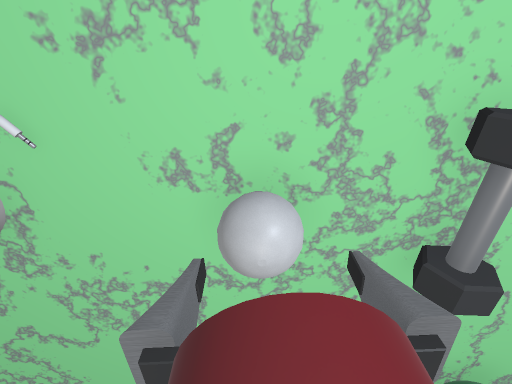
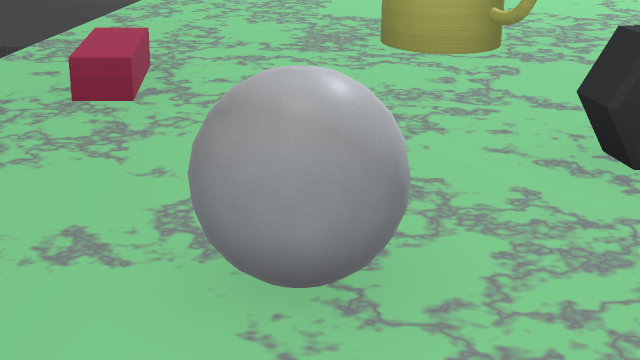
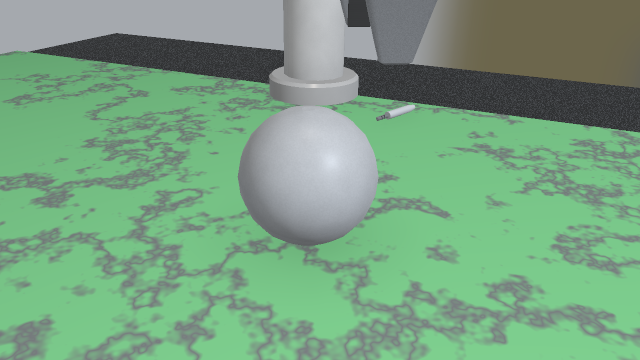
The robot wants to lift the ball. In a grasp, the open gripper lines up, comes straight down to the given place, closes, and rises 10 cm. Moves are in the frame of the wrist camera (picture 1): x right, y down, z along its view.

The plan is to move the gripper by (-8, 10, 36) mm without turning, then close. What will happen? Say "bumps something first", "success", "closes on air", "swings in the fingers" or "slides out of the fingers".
closes on air

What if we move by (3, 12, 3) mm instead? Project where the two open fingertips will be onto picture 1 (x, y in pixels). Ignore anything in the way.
(211, 285) and (351, 278)

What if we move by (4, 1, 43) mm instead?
(222, 251) and (333, 246)
